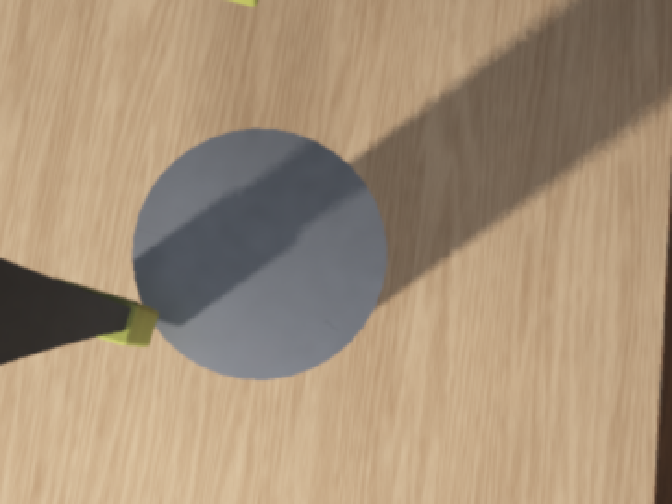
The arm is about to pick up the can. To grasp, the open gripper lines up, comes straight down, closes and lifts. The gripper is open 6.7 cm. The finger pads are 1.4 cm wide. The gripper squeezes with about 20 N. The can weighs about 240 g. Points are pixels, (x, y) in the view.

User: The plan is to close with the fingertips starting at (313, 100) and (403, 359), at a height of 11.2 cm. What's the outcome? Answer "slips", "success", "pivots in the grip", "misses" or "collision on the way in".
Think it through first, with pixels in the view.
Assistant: Way in: clear.
The fingers overlap it by 2.2 cm from their tips.
They meet a corner or a slope.
That's too steep for friction to hold.
Answer: slips
